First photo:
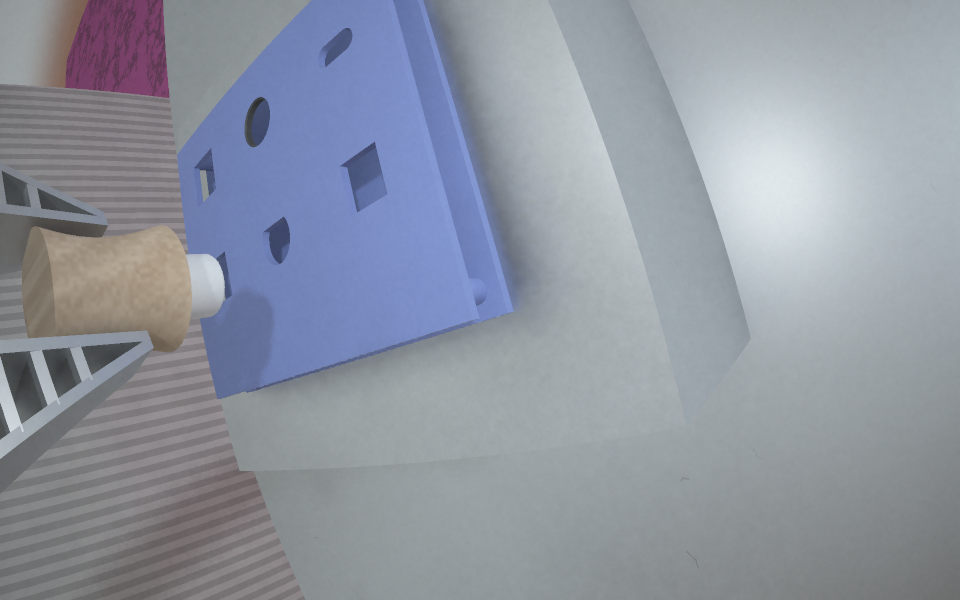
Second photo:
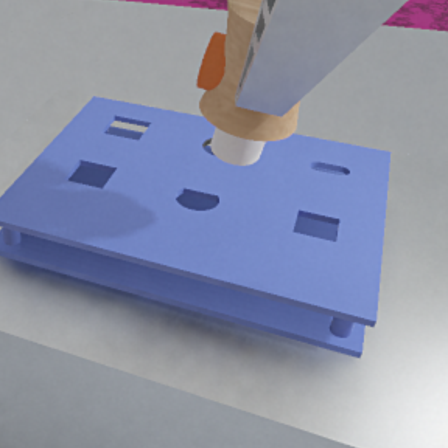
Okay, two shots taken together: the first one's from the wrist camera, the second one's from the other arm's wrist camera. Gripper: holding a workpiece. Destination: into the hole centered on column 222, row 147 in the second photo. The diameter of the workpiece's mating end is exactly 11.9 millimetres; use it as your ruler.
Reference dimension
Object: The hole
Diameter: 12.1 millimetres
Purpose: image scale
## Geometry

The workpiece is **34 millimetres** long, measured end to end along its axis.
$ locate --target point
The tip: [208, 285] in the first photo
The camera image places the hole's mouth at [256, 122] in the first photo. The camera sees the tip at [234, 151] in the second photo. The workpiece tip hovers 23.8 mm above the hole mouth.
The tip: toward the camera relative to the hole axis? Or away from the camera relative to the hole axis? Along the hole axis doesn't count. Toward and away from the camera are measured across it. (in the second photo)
Toward
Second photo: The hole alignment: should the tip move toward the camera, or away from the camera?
Away
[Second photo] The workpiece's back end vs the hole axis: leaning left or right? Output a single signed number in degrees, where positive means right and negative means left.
7
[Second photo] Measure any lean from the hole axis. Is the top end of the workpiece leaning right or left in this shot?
Right.
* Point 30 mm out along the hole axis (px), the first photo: [145, 108]
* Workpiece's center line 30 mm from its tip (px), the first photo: [60, 298]
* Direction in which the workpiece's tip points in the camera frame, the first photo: [0.47, -0.08, 0.88]
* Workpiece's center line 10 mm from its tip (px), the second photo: [247, 115]
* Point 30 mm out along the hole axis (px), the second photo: [239, 54]
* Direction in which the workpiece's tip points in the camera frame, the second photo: [-0.11, 0.70, 0.70]
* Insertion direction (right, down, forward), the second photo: [0.00, 0.76, 0.65]
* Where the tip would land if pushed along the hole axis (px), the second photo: [219, 230]
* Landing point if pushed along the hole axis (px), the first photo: [307, 277]
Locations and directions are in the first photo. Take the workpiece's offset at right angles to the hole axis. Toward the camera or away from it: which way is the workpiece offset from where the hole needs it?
Toward
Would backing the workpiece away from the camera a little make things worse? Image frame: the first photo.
No
